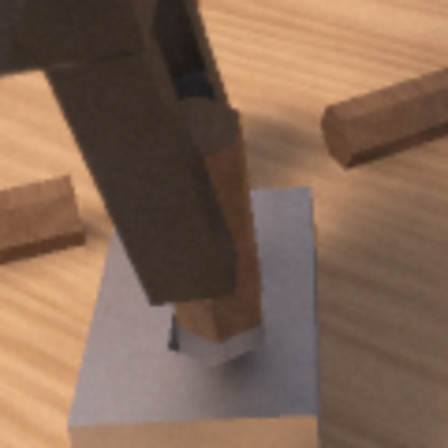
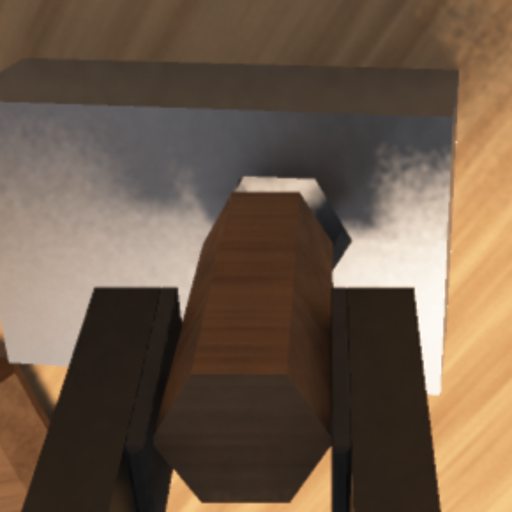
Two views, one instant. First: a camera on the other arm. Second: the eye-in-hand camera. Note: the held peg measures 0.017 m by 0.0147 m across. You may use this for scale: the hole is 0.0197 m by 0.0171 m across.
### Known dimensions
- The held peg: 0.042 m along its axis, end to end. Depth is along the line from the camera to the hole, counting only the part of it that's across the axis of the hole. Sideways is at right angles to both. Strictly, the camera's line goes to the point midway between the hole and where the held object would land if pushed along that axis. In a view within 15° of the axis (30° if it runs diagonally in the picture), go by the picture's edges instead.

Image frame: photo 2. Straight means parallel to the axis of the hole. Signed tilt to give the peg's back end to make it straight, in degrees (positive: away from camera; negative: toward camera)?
+4°
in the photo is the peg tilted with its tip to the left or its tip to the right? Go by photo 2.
left
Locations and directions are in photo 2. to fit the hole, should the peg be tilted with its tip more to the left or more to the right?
right
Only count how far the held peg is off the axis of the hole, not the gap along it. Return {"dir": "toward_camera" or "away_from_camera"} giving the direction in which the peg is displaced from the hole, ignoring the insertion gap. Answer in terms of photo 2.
{"dir": "toward_camera"}
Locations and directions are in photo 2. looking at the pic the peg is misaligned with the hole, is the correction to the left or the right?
to the right
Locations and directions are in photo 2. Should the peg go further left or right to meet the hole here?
right
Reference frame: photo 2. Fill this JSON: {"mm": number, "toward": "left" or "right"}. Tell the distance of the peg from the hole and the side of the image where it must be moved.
{"mm": 1.1, "toward": "right"}
